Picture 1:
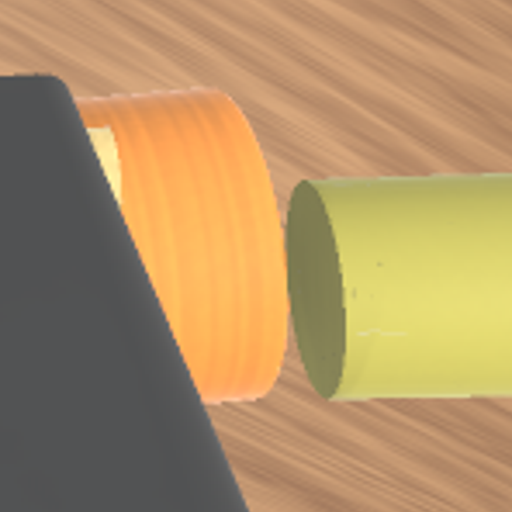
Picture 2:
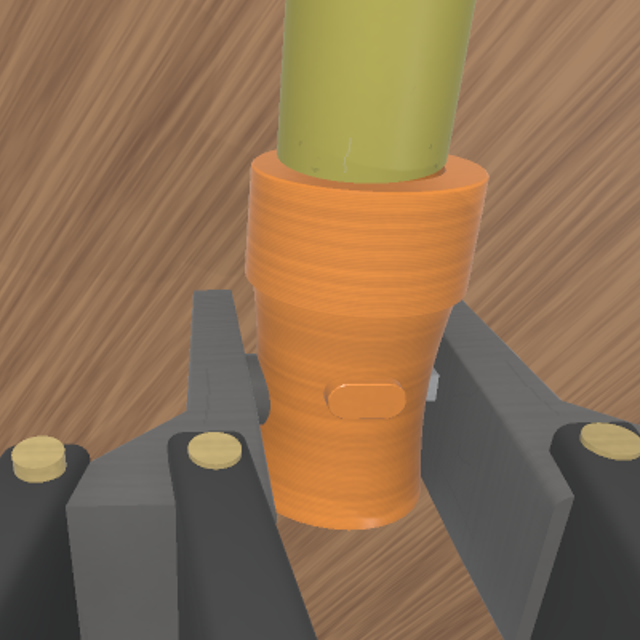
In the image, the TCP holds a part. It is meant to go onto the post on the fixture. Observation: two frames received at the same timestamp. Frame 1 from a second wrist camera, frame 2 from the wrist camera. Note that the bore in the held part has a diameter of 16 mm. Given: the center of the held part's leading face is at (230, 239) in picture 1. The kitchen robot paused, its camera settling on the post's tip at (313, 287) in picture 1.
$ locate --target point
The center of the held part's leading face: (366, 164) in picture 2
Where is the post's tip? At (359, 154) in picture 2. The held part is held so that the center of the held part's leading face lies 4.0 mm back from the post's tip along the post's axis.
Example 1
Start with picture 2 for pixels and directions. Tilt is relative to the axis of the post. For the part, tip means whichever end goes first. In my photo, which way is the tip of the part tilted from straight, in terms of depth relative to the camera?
Away from the camera
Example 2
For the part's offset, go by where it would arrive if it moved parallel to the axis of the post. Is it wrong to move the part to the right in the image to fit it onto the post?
Yes
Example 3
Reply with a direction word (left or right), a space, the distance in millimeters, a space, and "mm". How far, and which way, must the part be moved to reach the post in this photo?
left 0.7 mm
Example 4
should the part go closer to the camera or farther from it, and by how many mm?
closer to the camera, 8.8 mm
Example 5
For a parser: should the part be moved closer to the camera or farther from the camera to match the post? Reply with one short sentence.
It should be moved closer to the camera.
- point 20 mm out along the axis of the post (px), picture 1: (34, 294)
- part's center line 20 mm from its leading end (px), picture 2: (345, 334)
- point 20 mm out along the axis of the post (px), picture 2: (338, 333)
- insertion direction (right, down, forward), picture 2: [-0.04, -0.84, -0.54]
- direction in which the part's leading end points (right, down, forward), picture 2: [-0.01, -0.90, -0.43]
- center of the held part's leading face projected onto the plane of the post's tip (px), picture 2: (370, 127)
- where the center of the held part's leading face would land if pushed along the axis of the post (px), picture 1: (281, 237)
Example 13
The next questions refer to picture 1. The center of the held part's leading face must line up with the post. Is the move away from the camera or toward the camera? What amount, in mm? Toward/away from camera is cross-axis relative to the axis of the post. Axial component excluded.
8.0 mm toward
